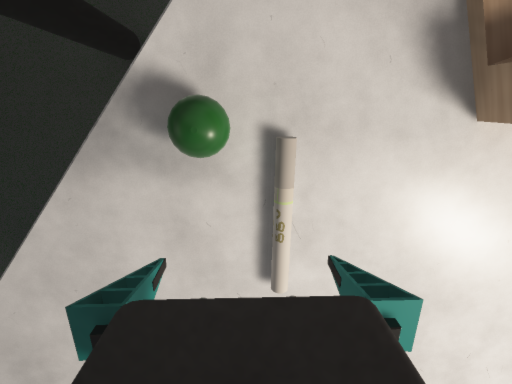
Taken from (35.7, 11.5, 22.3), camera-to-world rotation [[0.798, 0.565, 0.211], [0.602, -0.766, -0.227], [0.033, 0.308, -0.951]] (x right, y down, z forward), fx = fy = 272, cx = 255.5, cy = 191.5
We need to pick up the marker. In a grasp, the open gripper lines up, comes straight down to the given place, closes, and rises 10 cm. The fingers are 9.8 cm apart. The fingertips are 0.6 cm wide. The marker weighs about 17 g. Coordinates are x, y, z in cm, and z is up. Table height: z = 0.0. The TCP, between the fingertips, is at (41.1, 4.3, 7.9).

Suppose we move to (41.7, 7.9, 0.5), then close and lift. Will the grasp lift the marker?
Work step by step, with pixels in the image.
Open fingertips: (219, 186) and (336, 185)
Their height above the table: 0.5 cm
Way in: clear.
The fingers overlap it by 1.1 cm from their tips.
Width at the pads: 1.5 cm
Once gripped, the pads press on it head-on.
Weight: about 17 g
Center of mass: (282, 219), 2.9 cm horizontally from the middle of where it's gripped
The pads can hold that.
Answer: Yes.

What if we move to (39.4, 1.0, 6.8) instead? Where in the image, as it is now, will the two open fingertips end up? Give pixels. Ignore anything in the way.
(121, 275) and (271, 272)

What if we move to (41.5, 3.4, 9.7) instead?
(153, 294) and (330, 291)

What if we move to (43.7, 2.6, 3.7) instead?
(198, 264) and (323, 262)

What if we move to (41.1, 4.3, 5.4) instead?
(176, 242) and (317, 240)
